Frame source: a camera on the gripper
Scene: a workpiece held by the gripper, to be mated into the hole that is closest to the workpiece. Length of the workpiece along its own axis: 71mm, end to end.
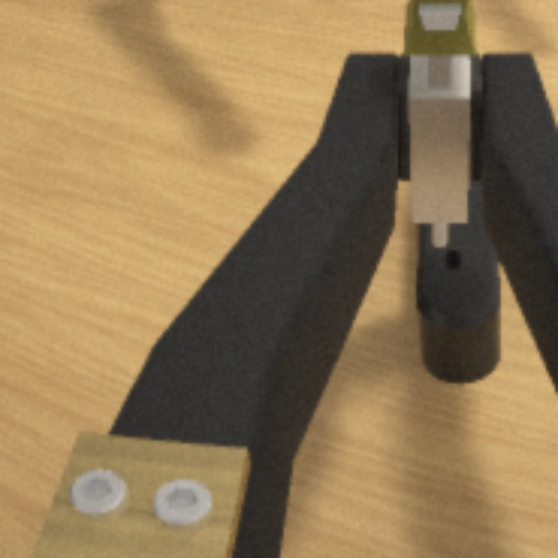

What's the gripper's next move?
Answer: Tilt the workpiece's upper end 2 deg left and 11 deg farther from the camera, pivoting on its tip. Move the workpiece 2.4 mm right and 3.3 mm farther from the camera. Then guide it straight in.
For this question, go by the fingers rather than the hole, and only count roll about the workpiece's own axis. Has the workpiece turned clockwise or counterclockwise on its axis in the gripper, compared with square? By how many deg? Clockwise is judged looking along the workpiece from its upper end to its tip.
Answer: Unclear from this view: somewhere between 34 deg clockwise and 5 deg counterclockwise. A closer look or another angle would help.
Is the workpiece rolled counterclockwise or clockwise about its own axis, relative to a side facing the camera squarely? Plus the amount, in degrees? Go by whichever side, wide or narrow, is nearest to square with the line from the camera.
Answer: Hard to tell from this view: probably between 24 deg clockwise and 15 deg counterclockwise. I'd look again from closer, or from another side.
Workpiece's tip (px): (439, 236)
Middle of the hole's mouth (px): (452, 259)
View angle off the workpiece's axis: 37 deg
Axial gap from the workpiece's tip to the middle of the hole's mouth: 10.0 mm
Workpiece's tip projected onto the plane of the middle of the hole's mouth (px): (441, 270)
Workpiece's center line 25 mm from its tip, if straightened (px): (434, 142)
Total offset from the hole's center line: 4.1 mm
